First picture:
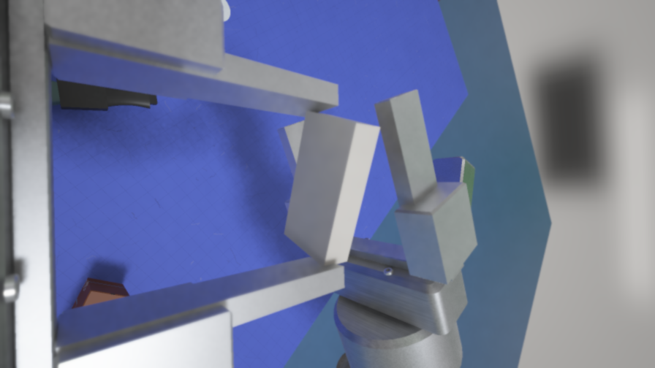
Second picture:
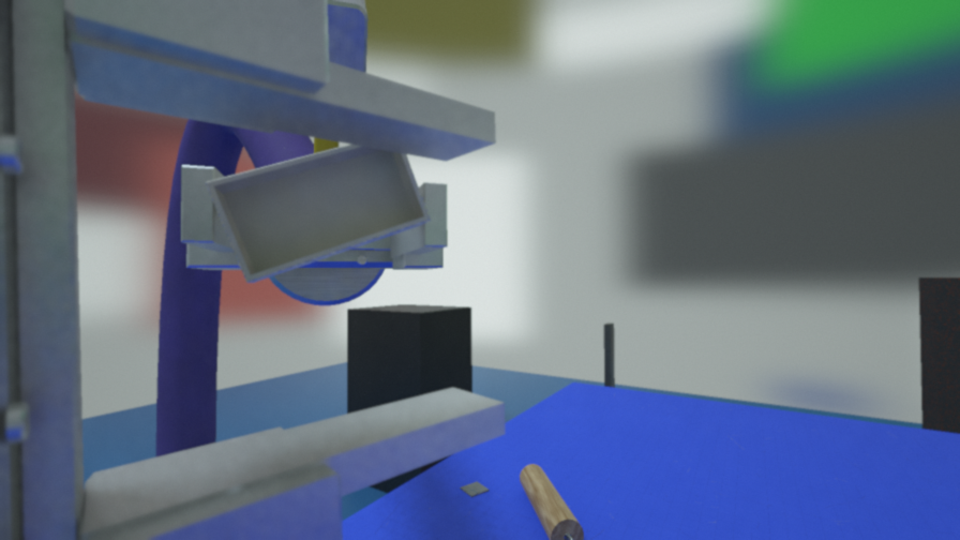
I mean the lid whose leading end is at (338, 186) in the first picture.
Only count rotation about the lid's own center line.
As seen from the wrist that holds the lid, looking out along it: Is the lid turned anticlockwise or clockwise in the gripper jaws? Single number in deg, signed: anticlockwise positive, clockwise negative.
-21
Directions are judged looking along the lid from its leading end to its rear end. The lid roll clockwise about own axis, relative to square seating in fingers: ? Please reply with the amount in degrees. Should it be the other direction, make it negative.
-21
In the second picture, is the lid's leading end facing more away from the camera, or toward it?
Toward
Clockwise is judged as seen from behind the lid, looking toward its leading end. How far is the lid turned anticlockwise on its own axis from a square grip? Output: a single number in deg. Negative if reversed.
-21
